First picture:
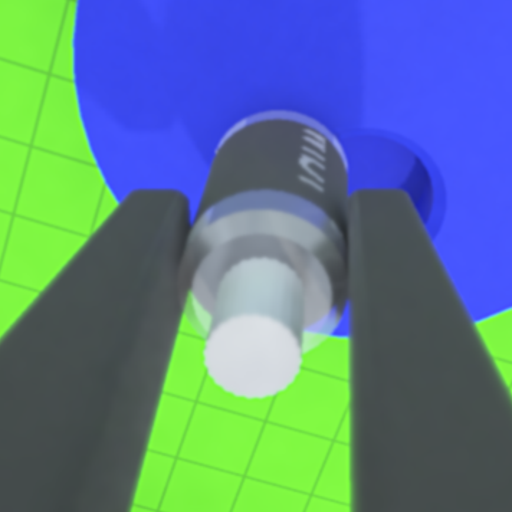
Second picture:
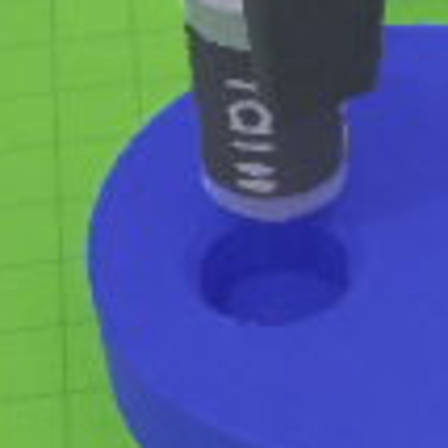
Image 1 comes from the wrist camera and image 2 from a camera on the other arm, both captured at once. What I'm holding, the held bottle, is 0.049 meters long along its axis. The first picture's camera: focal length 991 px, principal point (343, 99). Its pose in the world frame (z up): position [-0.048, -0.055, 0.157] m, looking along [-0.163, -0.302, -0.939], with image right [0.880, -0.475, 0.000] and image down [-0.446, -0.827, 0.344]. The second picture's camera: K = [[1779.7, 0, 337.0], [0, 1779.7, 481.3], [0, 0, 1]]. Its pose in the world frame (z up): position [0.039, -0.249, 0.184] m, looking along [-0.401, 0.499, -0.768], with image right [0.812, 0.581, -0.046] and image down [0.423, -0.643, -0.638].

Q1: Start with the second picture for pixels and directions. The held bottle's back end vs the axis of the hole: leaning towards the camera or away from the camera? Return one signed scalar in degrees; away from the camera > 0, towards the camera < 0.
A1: 0.2

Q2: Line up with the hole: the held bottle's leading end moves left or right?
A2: Left

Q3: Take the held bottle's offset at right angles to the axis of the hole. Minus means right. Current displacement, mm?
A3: -1.4 mm

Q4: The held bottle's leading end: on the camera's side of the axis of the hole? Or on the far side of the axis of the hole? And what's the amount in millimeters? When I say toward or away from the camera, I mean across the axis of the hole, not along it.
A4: Far side, 14.2 mm

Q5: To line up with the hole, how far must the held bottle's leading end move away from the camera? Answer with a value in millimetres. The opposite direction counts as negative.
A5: -14.2
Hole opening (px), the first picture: (366, 202)
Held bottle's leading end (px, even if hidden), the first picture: (280, 168)
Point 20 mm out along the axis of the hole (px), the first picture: (369, 268)
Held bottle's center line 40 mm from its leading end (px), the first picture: (259, 311)
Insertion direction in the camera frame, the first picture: [0.00, -0.34, 0.94]
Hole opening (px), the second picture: (273, 260)
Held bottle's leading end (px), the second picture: (276, 181)
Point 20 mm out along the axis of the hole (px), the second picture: (261, 144)
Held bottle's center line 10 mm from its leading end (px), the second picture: (271, 123)
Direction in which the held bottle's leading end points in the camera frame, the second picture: [0.03, 0.64, 0.77]
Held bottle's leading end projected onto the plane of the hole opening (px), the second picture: (276, 189)
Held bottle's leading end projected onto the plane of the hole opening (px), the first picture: (281, 164)

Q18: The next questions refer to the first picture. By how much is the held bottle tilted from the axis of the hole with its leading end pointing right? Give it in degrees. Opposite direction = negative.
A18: 0.0

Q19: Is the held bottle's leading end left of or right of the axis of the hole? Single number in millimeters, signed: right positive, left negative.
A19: -13.1

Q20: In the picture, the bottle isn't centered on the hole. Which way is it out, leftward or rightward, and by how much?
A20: Leftward, 13.1 mm
